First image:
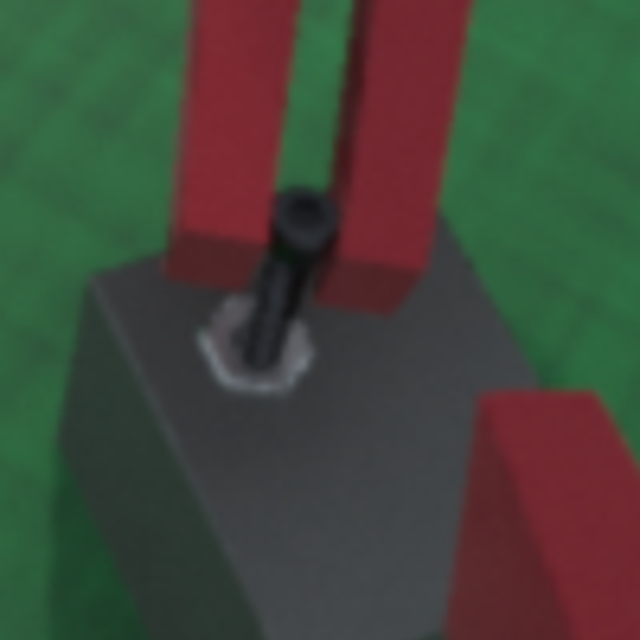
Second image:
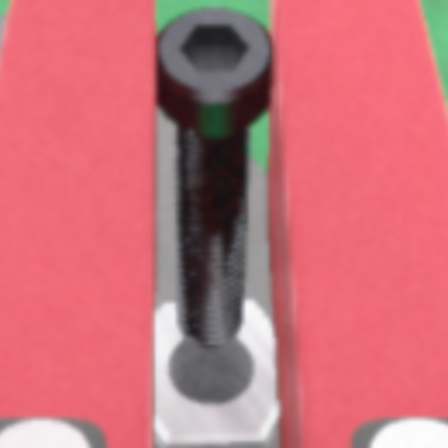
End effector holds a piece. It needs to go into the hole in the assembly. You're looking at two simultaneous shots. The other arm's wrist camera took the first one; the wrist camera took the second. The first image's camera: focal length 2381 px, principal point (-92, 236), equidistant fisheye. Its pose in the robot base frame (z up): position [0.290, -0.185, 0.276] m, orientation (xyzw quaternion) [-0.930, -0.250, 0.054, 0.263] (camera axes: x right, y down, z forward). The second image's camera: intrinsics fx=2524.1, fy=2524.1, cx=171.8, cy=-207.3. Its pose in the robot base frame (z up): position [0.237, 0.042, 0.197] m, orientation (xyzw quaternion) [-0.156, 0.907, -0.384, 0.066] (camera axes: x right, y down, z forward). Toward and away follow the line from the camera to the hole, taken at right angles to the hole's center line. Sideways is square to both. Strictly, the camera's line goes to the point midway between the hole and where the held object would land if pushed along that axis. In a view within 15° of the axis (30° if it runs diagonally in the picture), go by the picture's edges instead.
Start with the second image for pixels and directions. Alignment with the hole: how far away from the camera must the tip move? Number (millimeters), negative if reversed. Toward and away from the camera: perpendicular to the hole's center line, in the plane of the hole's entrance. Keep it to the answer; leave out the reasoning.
-3

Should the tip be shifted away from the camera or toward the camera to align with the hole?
Toward
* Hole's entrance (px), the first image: (258, 341)
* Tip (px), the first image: (259, 354)
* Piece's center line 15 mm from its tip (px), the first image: (281, 286)
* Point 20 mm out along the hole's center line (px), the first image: (288, 250)
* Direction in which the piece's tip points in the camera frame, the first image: [-0.03, 0.52, 0.86]
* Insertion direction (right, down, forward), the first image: [-0.03, 0.52, 0.86]
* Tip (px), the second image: (209, 319)
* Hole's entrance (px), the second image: (211, 367)
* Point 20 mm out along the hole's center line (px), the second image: (214, 193)
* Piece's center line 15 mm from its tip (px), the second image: (211, 190)
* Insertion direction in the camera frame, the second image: [0.00, 0.72, 0.70]
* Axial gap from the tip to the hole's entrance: 2 mm
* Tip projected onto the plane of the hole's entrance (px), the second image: (209, 335)
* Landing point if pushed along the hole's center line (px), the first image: (256, 362)
